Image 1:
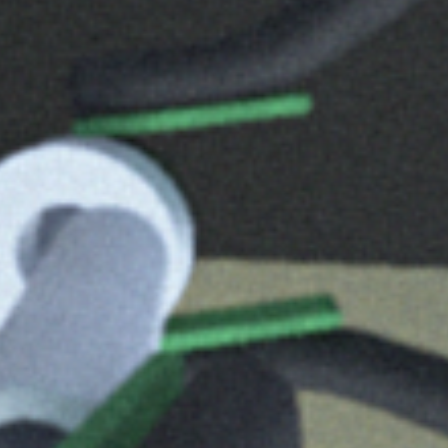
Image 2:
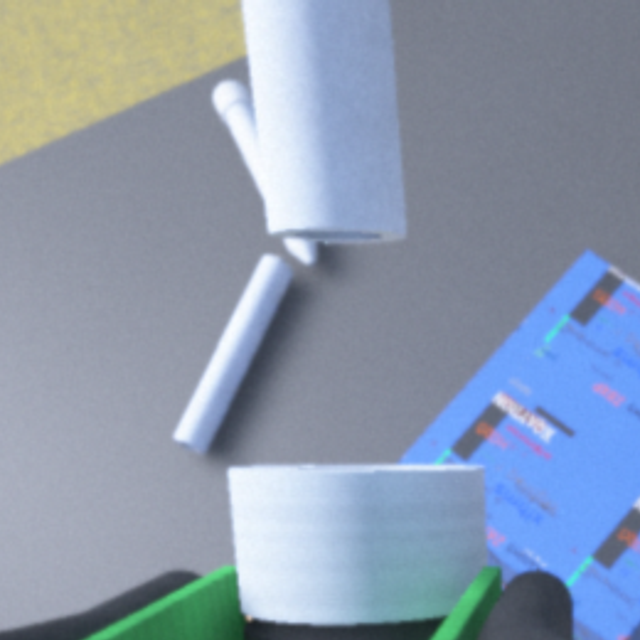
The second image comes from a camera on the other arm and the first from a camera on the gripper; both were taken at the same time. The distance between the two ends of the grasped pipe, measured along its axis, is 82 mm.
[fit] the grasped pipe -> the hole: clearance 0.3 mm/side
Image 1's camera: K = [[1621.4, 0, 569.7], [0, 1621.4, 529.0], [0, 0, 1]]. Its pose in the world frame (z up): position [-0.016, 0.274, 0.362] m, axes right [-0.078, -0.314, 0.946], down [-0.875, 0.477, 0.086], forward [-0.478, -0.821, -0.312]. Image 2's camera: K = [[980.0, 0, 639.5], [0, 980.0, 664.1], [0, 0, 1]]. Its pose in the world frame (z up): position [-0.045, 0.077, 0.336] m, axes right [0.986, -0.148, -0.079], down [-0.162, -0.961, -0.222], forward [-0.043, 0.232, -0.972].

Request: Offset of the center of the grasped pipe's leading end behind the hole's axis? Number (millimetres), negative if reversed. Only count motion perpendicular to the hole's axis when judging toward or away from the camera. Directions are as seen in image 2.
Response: -8.4
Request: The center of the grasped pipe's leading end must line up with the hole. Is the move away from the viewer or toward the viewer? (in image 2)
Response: away
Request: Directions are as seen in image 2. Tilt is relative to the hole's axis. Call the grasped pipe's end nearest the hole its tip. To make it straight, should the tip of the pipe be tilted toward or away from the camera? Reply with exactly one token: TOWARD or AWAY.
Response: TOWARD
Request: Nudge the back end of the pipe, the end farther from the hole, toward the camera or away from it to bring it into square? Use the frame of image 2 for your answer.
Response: Away from it
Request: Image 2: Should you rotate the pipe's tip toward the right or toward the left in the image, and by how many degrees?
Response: Toward the left, 2°
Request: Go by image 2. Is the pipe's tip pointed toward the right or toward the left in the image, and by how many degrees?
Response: Toward the right, 2°
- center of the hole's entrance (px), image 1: (69, 257)
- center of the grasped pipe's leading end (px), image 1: (112, 262)
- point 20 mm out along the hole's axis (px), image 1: (35, 287)
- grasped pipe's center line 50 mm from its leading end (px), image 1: (73, 364)
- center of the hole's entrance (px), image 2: (360, 467)
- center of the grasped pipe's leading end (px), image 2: (339, 235)
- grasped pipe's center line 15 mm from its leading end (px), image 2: (321, 42)
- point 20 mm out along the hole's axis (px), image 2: (347, 258)
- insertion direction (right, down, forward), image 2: [0.00, 0.98, 0.22]
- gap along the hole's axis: 20.5 mm
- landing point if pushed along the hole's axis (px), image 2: (354, 469)
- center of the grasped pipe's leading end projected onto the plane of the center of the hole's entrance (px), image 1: (138, 234)
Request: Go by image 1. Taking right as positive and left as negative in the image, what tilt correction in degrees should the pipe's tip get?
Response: 5°
